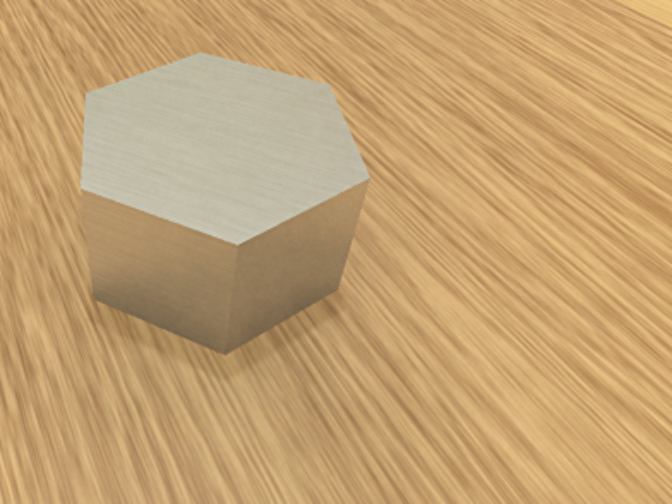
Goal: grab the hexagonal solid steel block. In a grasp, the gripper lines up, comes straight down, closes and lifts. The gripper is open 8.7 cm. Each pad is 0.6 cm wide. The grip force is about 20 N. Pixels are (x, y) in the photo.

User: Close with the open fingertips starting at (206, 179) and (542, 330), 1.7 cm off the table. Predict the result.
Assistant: A finger hits the hexagonal solid steel block on the way in.
